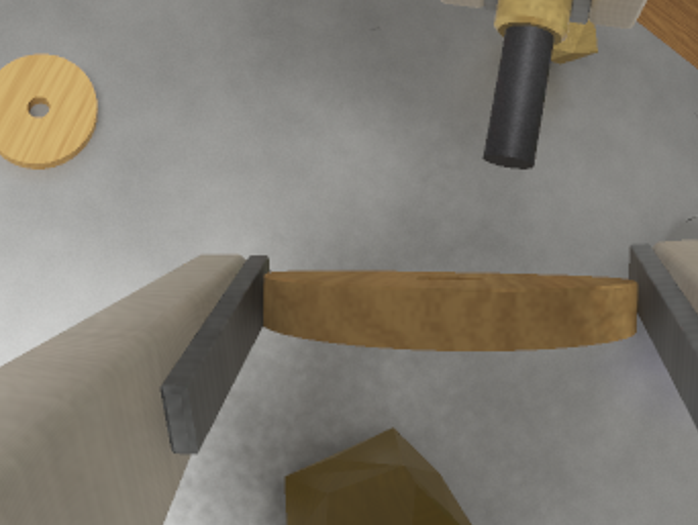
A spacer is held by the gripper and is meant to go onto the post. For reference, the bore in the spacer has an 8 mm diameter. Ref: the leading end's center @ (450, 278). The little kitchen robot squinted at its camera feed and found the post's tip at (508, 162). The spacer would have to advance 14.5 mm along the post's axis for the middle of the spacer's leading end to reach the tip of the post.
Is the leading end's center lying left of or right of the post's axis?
left

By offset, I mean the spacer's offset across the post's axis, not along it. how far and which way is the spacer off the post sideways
4.1 mm left

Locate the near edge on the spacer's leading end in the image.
(448, 288)

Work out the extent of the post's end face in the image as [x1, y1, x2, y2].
[483, 155, 533, 169]

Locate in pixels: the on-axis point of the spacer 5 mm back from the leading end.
(449, 323)

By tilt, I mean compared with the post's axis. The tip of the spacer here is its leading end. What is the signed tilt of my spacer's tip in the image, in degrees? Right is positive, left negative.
-9°

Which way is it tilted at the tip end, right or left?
left

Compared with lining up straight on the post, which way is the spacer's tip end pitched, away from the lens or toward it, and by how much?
Toward the lens, 7°

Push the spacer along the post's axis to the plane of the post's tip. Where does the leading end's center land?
(473, 153)
